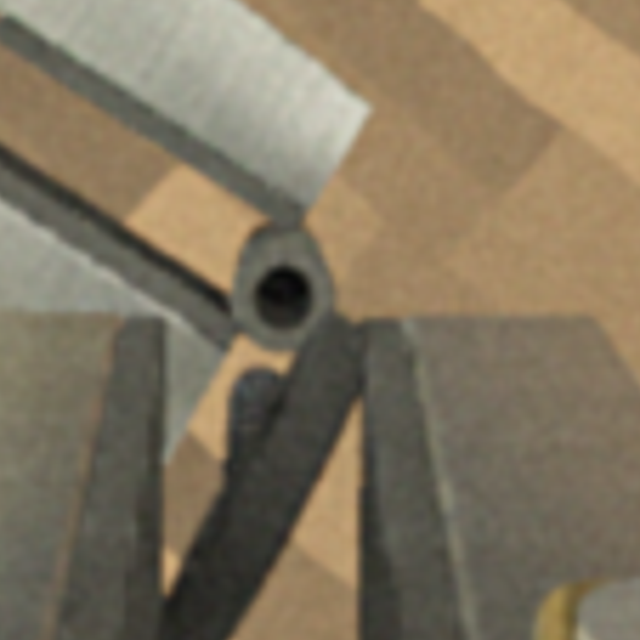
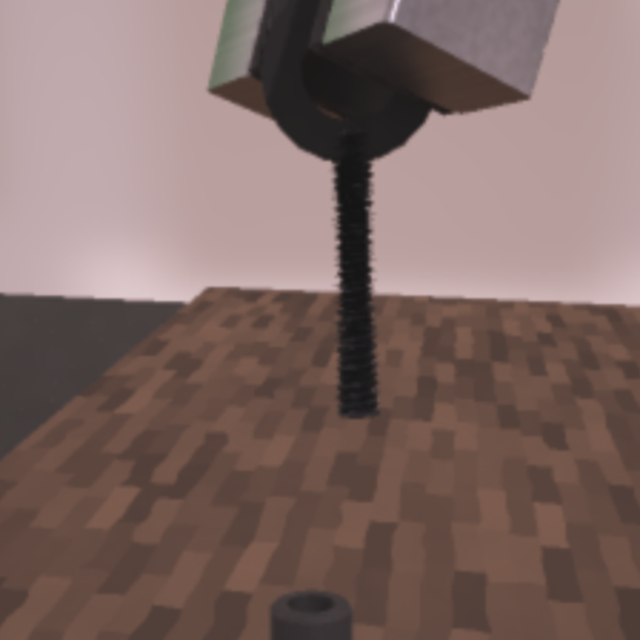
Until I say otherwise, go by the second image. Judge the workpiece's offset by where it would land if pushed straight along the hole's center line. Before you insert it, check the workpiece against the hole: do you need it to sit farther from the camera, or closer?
Closer

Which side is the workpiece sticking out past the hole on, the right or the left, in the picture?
right
